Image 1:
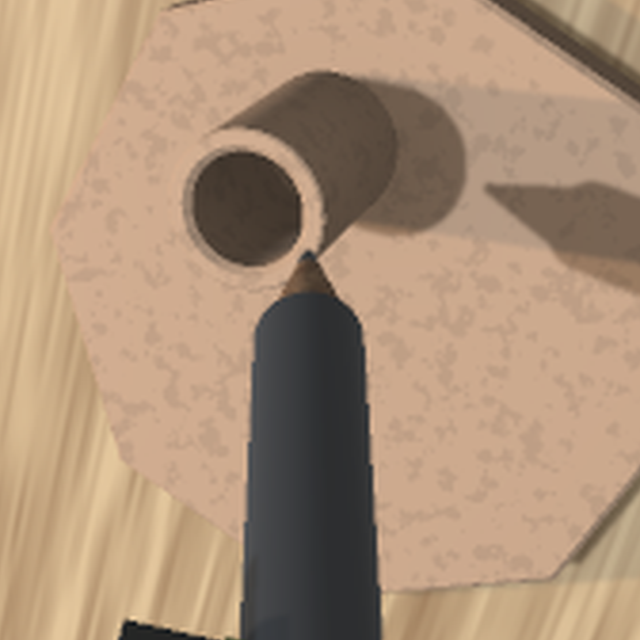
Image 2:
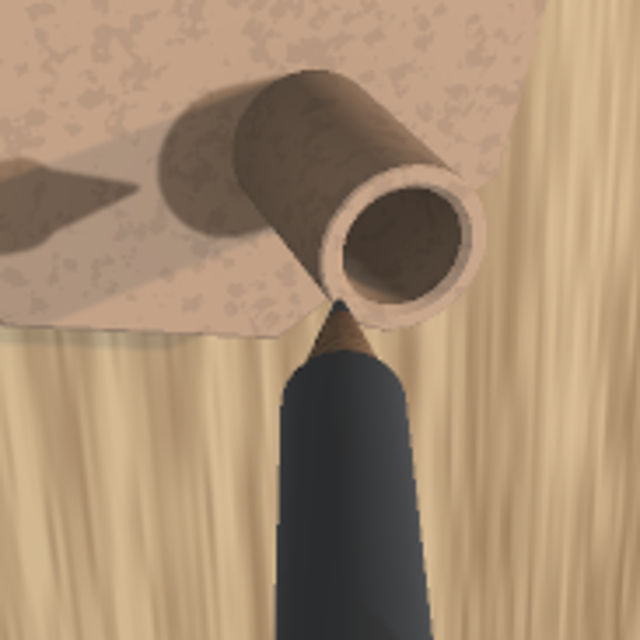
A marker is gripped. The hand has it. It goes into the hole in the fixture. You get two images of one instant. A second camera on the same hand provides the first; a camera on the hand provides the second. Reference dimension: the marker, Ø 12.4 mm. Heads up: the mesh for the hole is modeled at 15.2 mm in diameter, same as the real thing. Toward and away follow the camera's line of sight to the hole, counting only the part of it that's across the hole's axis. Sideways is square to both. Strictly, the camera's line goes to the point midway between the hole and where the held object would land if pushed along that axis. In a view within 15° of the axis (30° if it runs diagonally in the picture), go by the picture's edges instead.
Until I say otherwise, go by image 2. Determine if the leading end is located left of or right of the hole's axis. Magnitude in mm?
Left, 9.7 mm
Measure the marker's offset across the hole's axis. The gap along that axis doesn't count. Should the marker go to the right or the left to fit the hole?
It should go to the right.
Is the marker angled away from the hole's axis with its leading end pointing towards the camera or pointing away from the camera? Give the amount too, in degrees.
Away, 13°
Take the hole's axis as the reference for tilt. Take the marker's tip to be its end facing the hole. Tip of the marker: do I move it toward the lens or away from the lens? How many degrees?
Toward the lens, 13°
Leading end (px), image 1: [308, 253]
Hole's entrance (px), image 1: [244, 212]
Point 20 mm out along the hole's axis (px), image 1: [186, 259]
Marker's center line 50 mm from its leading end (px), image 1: [310, 473]
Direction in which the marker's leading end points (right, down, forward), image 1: [0.00, -0.56, 0.83]
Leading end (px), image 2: [339, 303]
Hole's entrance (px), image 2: [405, 250]
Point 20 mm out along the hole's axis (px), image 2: [478, 328]
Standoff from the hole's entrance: 7.5 mm
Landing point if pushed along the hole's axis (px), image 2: [316, 274]
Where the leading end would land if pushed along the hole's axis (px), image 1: [326, 235]
